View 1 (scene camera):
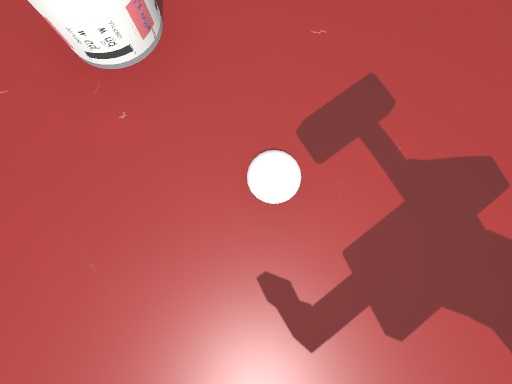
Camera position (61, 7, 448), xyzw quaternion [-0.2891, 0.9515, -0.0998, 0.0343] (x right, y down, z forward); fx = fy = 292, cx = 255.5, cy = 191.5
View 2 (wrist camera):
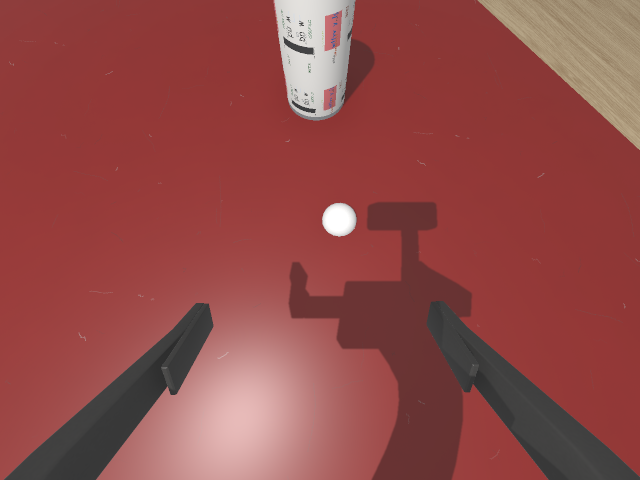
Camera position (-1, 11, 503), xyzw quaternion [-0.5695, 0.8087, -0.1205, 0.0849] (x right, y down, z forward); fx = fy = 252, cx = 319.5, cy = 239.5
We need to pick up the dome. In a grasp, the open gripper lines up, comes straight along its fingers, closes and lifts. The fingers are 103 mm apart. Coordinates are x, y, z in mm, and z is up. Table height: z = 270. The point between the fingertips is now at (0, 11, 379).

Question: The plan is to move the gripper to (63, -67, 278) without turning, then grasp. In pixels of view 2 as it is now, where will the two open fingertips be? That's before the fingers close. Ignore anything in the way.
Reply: (320, 222) and (428, 222)

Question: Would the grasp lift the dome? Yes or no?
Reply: No

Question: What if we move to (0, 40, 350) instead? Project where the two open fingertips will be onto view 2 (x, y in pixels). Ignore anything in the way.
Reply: (181, 333) and (360, 331)

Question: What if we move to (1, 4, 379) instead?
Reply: (225, 309) and (440, 307)
